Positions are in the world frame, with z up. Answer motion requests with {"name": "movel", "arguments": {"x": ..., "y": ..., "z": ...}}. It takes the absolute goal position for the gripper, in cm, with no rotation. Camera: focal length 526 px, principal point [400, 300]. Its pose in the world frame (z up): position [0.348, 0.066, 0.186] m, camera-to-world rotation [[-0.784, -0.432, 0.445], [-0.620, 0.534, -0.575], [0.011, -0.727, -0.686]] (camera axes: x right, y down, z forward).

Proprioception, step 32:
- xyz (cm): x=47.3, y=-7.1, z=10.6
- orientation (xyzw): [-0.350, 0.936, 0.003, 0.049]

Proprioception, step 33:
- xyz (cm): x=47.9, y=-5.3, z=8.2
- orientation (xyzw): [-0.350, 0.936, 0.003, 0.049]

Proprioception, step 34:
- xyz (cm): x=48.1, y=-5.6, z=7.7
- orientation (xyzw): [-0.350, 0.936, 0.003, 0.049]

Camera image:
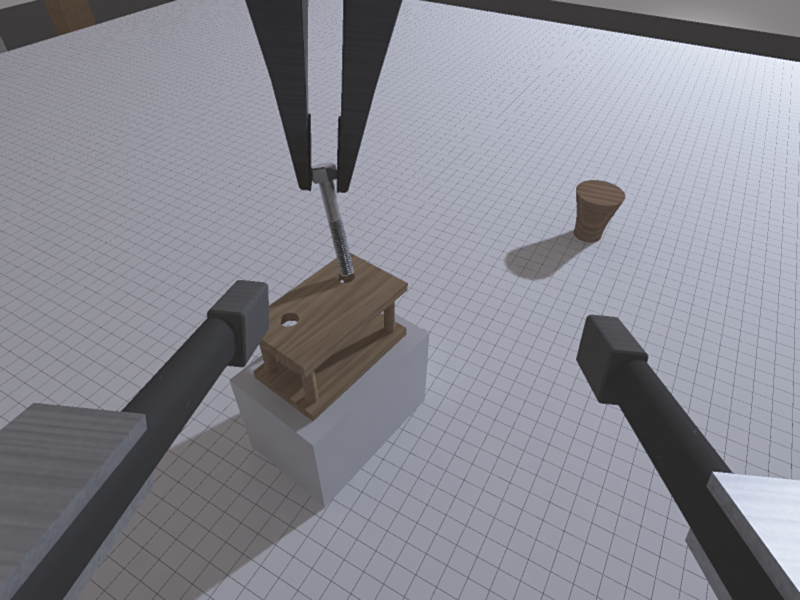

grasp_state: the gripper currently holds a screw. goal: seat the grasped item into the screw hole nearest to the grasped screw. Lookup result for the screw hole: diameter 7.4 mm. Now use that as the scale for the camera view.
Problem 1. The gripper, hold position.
{"name": "movel", "arguments": {"x": 48.1, "y": -5.6, "z": 7.7}}

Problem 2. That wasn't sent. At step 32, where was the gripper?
x=47.3, y=-7.1, z=10.6

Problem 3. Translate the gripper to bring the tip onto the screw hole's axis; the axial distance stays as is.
{"name": "movel", "arguments": {"x": 48.2, "y": -5.6, "z": 7.7}}
